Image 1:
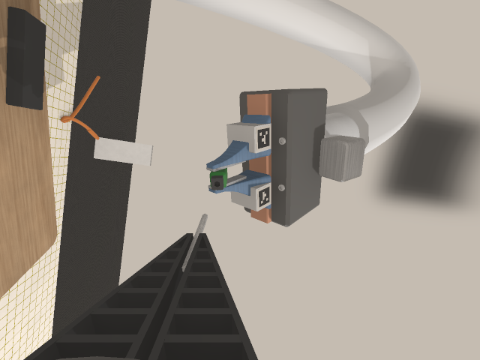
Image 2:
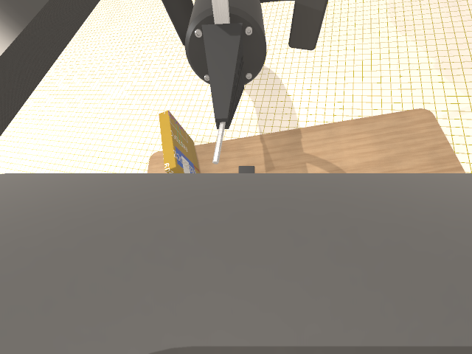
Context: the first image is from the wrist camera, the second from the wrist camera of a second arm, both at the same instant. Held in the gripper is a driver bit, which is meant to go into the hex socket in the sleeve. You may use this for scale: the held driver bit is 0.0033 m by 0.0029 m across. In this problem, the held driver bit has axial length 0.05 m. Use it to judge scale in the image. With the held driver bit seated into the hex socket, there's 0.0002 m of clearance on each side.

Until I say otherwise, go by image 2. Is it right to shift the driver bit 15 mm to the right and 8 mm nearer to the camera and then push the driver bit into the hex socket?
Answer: No. Swing the driver bit's back end 5 degrees to the left, pivoting on its tip. Twist it 3 degrees anticlockwise, as seen from its back end. Then make that move, and push it straight in.
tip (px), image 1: [205, 216]
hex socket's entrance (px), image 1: [217, 184]
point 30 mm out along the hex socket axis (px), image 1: [211, 207]
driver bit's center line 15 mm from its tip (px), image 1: [201, 227]
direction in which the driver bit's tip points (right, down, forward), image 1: [0.00, -0.24, 0.97]
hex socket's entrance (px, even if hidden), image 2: [246, 169]
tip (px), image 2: [215, 162]
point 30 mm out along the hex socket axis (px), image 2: [245, 122]
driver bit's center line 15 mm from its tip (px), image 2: [219, 140]
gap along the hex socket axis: 9 mm
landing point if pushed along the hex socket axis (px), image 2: [214, 177]
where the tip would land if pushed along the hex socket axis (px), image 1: [207, 209]
